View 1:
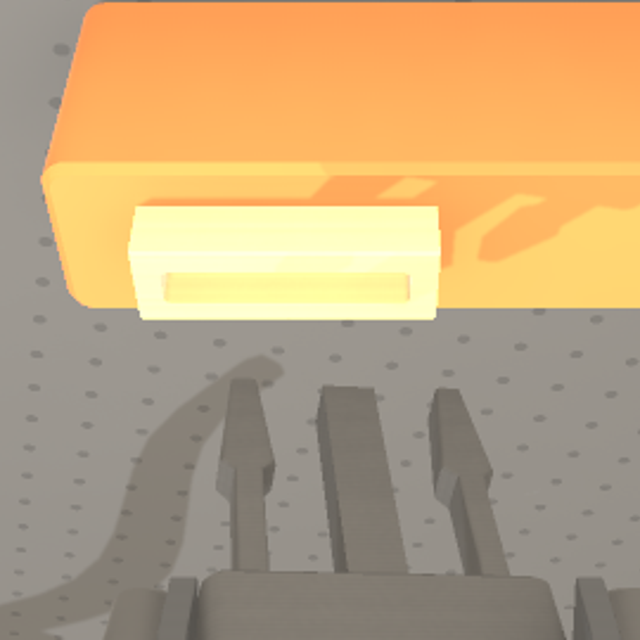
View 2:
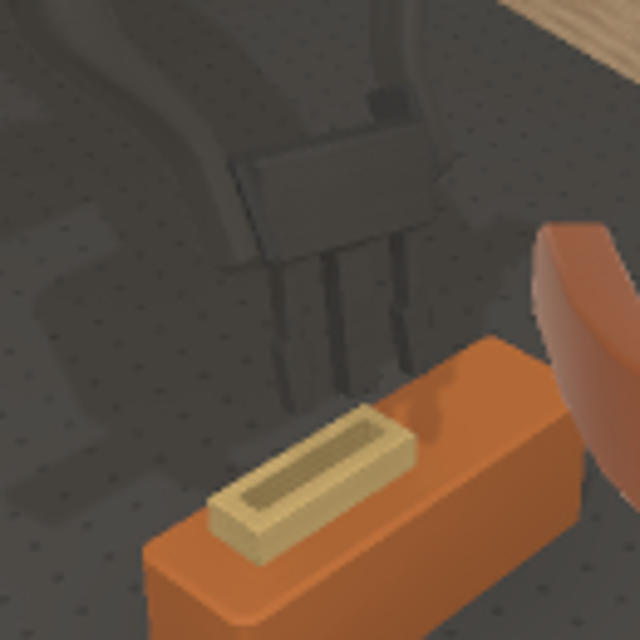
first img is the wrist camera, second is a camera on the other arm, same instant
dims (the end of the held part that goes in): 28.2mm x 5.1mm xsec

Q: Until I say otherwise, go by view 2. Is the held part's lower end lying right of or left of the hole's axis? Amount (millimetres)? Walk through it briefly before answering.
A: Leading end at (357, 390), hole at (314, 463)
Gap along the axis ≈ 12.9 mm
Pushed straight in, it lands at (357, 453)
Its miss has a component of 43.7 px right
Scale that way ≈ 6.09 px/mm
Offset = 43.7 / 6.09 = 7.2 mm
Answer: right, 7.2 mm

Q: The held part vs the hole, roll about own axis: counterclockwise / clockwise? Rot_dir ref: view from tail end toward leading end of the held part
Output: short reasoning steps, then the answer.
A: Across its leading end, its midline runs from (289, 413) to (421, 369)
Matched to the hole, that would run from (298, 417) to (412, 366)
So it's rolled about 11° clockwise
Answer: clockwise

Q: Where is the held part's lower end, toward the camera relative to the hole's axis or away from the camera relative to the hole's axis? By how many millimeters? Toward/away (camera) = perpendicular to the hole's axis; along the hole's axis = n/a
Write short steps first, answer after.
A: View 2: leading end at (357, 390), hole at (314, 463)
View 1: leading end at (344, 401), hole at (286, 288)
Let g be the gap along the axis, d the offset away from view 2's camera, and s the offset to the right in view 2
s ≈ 7.2 mm
In view 2 it looks 11.4 mm out along the axis: 0.78 g + 0.63 d - 0.01 s = 11.4
In view 1 it looks 11.9 mm out along the axis: 0.78 g - 0.48 d + 0.39 s = 11.9
Solving: g = 13.0 mm, d = 2.1 mm
Answer: away, 2.1 mm

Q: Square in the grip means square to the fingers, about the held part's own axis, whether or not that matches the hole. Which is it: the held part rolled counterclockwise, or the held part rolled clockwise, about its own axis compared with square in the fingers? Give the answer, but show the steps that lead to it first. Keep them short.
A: Across its leading end, its midline runs from (289, 413) to (421, 369)
Square in the fingers, that would run from (297, 416) to (412, 366)
So it's rolled about 10° clockwise
Answer: clockwise

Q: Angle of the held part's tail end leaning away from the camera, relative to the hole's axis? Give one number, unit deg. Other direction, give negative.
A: 14

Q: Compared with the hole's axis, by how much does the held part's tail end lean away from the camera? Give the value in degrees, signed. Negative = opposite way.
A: 14

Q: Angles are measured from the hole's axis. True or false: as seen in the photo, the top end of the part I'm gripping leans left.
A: True

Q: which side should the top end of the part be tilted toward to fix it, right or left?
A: right
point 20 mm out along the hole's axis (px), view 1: (277, 442)
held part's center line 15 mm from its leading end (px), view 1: (360, 508)
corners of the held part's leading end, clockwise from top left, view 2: (281, 408), (412, 365), (430, 373), (298, 417)
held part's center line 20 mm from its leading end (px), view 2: (346, 273)
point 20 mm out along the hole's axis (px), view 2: (311, 364)
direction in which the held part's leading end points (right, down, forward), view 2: [0.06, 0.94, 0.33]
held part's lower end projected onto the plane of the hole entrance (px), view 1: (344, 305)

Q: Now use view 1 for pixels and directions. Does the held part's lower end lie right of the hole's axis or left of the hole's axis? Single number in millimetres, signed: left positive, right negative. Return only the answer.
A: -6.9

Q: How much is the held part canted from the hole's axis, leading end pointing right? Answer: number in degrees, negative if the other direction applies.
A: -6

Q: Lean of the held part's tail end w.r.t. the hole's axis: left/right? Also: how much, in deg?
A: right, 6 deg
